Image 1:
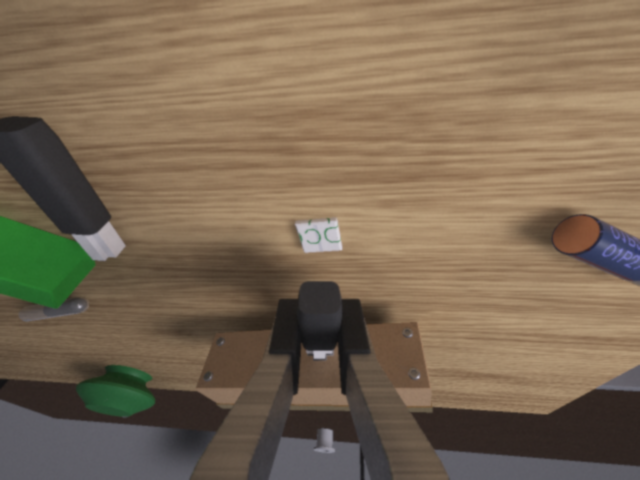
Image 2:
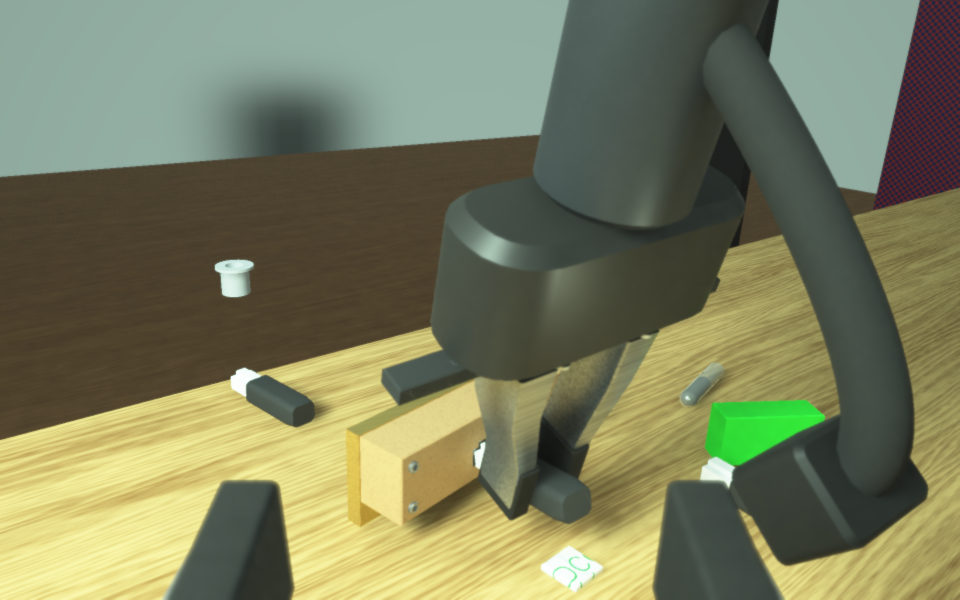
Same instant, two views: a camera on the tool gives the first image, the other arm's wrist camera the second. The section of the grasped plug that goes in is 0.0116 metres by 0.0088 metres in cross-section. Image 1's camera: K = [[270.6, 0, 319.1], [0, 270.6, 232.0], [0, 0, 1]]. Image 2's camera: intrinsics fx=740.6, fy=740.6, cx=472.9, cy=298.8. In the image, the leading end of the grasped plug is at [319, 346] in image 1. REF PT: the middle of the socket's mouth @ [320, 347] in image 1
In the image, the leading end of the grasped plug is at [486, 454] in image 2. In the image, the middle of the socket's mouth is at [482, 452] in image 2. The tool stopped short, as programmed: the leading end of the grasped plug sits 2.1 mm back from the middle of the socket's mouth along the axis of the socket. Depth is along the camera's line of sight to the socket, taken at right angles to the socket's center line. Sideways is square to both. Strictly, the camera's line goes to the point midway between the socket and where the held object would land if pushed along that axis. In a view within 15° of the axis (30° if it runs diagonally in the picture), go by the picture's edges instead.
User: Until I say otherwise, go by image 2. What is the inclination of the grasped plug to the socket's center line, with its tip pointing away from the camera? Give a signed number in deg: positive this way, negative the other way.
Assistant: 17
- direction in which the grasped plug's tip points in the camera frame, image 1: [0.00, 0.61, 0.79]
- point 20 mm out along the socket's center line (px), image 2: [522, 471]
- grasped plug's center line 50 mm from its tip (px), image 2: [570, 501]
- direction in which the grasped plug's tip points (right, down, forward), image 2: [-0.56, -0.16, 0.81]
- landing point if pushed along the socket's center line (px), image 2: [482, 452]
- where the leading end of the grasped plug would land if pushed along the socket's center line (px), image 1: [320, 347]
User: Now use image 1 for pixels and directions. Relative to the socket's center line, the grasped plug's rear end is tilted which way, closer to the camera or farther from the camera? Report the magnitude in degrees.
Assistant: closer, 16°
